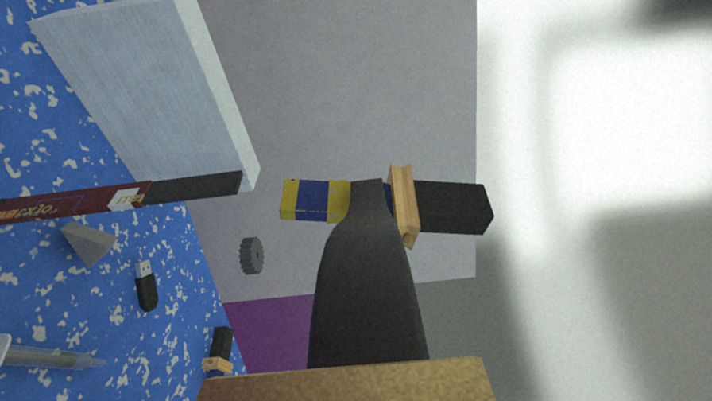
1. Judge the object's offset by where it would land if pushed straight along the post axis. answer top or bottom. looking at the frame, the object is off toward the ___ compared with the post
bottom
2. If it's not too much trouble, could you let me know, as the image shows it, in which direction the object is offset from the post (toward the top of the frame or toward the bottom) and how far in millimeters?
Toward the bottom of the frame, 10 mm
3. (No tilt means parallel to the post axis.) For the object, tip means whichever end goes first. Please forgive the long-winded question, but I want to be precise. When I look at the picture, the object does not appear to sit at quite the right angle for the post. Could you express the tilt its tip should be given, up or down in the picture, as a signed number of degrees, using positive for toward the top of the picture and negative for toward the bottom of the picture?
-10.4°
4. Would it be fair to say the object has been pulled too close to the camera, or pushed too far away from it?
pulled
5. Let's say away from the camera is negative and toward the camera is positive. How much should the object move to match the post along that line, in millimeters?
-11 mm
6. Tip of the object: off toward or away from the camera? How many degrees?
Toward, 7.1°
